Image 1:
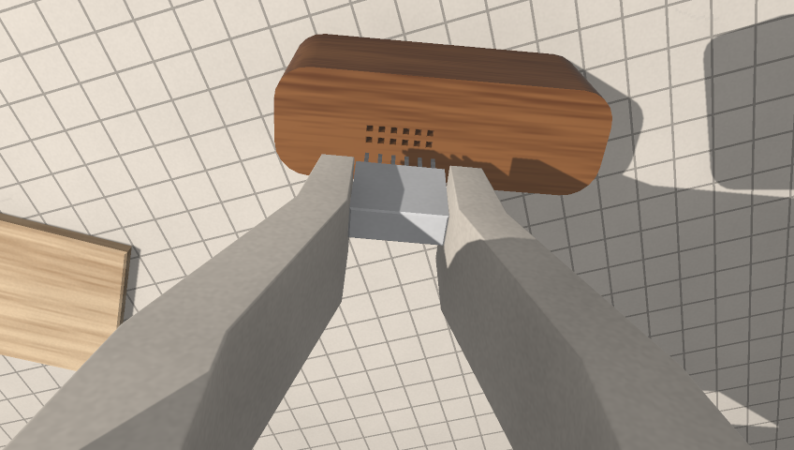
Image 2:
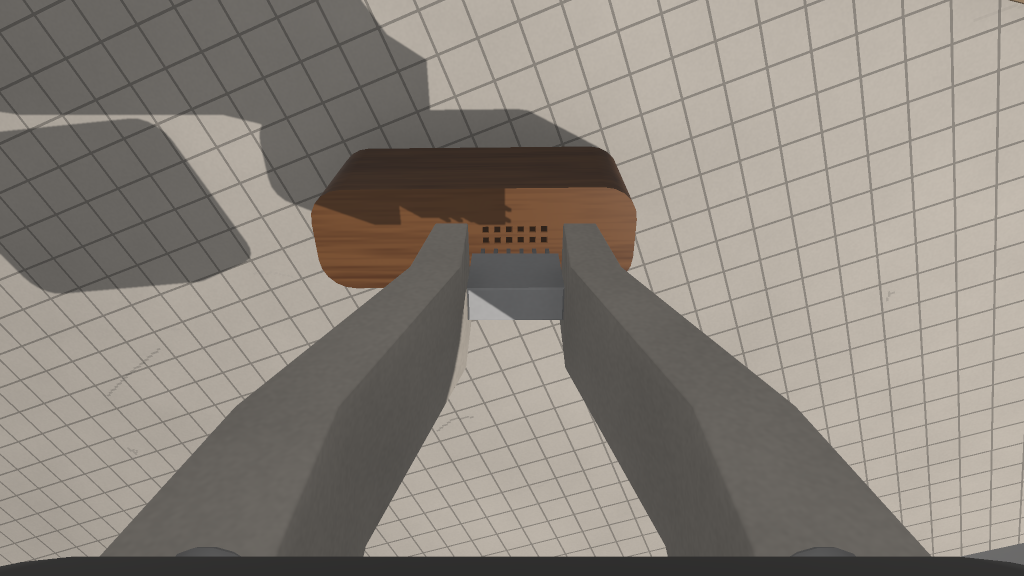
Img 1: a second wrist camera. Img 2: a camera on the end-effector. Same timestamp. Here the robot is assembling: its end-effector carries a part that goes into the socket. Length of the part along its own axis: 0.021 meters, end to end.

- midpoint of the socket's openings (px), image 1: x=399, y=136
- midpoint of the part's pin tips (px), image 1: x=399, y=163
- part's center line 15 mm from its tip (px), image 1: x=398, y=206
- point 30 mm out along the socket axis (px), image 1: x=400, y=205
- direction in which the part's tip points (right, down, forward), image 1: [0.02, -0.58, 0.82]
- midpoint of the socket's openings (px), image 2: x=514, y=234
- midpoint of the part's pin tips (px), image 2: x=515, y=256
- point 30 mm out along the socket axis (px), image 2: x=514, y=308
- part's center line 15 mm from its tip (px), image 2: x=515, y=288
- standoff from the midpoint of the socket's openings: 11.6 mm
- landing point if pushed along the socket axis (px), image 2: x=515, y=231
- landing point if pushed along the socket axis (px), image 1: x=399, y=140
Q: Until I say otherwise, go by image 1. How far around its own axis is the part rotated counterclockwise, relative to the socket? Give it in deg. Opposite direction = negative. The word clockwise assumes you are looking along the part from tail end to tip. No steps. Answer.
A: -1
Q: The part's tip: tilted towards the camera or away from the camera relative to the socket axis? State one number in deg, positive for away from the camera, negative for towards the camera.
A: -5
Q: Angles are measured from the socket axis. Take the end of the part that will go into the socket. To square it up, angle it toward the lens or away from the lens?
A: Away from the lens
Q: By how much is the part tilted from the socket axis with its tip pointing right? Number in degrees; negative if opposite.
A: 1
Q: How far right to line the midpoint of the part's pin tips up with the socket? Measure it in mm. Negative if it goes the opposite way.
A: 0.2
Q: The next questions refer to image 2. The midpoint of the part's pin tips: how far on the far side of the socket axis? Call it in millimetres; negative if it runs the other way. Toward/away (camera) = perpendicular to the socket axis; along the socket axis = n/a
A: -0.8
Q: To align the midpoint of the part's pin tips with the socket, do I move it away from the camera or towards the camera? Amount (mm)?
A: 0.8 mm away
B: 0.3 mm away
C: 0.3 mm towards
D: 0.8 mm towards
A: A
